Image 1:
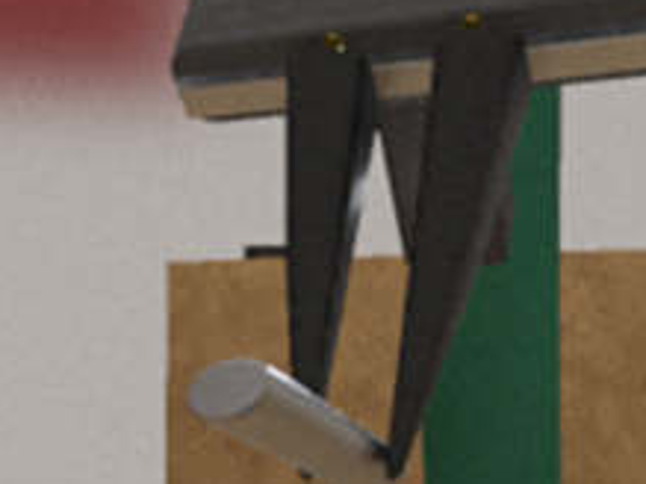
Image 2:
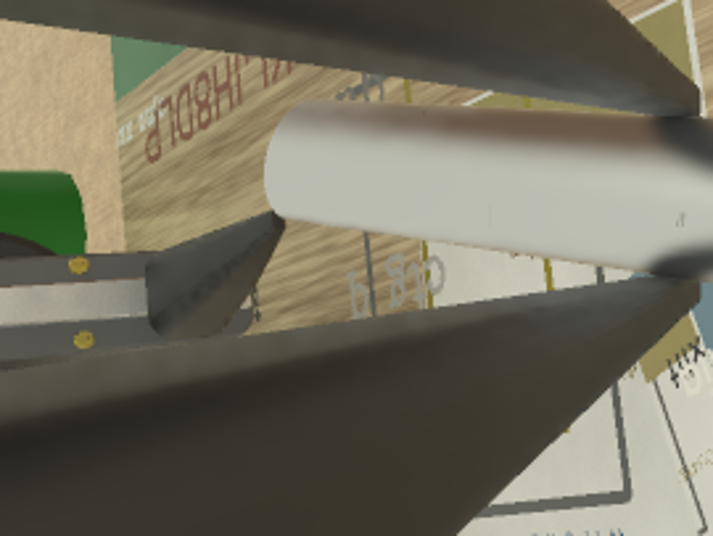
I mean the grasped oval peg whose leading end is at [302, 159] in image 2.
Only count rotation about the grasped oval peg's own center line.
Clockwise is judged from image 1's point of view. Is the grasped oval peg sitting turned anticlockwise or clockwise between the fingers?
Anticlockwise
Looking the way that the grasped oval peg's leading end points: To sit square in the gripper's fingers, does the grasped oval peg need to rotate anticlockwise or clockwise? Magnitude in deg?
15° anticlockwise
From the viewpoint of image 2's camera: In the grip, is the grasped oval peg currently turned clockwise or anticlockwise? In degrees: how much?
15° clockwise
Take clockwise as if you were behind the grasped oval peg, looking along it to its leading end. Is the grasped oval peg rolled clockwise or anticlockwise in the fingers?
Clockwise
